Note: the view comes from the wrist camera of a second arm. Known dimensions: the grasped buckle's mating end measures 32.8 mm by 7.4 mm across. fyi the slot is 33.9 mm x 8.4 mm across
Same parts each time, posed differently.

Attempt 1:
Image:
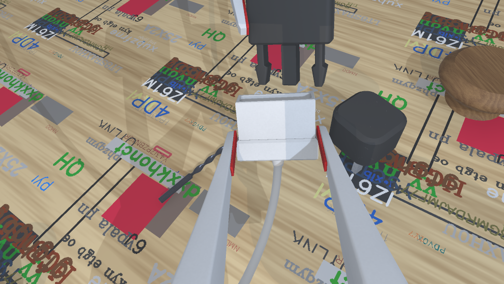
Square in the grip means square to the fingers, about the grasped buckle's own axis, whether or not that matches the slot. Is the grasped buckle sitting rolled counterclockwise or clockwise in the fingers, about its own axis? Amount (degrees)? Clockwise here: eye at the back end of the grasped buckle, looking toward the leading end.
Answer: Clockwise, 26°

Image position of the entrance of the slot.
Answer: (275, 96)

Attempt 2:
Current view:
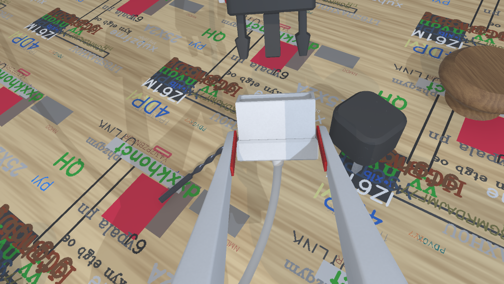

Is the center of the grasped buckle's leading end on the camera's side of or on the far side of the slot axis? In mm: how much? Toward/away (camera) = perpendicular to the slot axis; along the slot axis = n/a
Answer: 0.0 mm

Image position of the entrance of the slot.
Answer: (275, 96)

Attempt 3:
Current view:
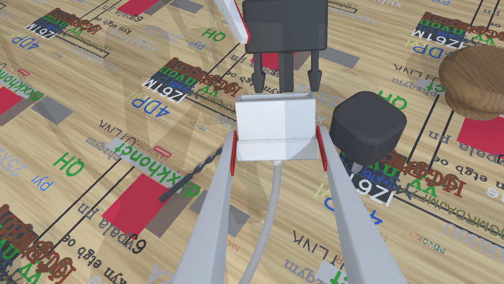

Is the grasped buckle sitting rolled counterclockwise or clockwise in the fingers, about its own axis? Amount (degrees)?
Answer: Clockwise, 30°

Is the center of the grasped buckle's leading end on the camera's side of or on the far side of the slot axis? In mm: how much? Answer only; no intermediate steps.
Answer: Far side, 3.2 mm

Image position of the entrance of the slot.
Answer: (275, 96)

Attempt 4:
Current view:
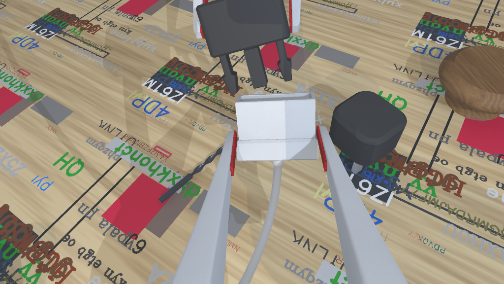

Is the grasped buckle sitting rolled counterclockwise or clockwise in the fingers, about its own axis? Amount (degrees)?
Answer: 0°

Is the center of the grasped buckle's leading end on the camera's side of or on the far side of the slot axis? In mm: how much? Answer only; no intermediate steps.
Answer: Far side, 2.0 mm

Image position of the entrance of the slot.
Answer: (275, 96)

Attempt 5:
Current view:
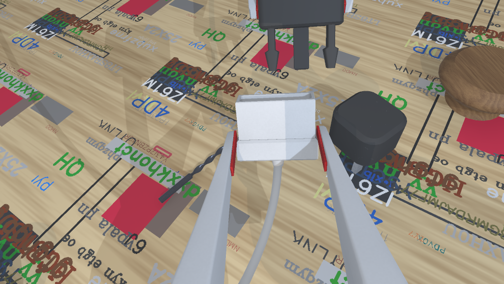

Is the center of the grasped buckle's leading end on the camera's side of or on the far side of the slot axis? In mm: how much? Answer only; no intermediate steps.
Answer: Far side, 2.3 mm

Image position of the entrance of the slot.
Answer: (275, 96)
